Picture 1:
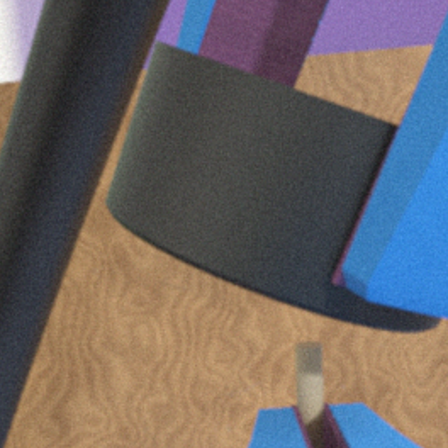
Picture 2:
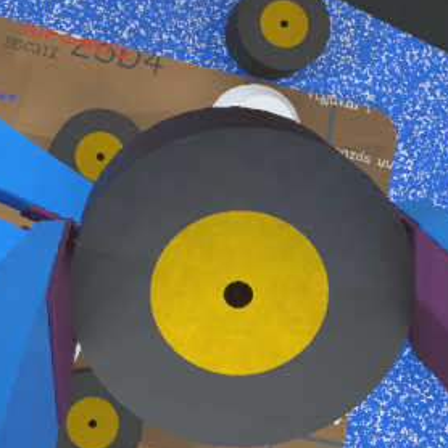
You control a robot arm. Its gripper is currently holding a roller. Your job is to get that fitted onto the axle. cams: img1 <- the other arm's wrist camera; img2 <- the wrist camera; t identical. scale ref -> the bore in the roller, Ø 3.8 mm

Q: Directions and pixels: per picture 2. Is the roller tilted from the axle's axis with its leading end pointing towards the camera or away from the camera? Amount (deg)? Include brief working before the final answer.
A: Leading end at (222, 249)
20 mm back along its center line: (237, 293)
If it were straight, that would be at (269, 238)
The difference has a component of 35.7 px towards the camera
At about 7.33 px/mm, that's 35.7 / 7.33 = 4.9 mm
Its rear end leans asin(4.9 / 20) = 14° that way, so its leading end points away from the camera
Answer: 14° away

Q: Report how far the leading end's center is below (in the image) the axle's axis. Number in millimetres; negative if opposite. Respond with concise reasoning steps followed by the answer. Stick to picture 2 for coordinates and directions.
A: Leading end at (222, 249), axle at (207, 288)
Gap along the axis ≈ 12.3 mm
Pushed straight on, it lands at (200, 253)
Its miss has a component of 35.7 px up in the image
Scale that way ≈ 5.96 px/mm
Offset = 35.7 / 5.96 = 6.0 mm
Answer: -6.0
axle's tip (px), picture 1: (308, 344)
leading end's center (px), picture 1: (268, 261)
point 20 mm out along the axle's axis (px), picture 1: (304, 194)
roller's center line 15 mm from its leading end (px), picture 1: (314, 146)
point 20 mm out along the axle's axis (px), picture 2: (246, 286)
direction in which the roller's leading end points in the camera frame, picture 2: [0.11, -0.23, 0.97]
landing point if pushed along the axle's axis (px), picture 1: (272, 353)

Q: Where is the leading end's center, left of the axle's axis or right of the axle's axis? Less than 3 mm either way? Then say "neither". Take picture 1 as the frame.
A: left

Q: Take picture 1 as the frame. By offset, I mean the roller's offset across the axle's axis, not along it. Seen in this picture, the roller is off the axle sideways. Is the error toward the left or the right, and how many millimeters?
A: Toward the left, 4.8 mm
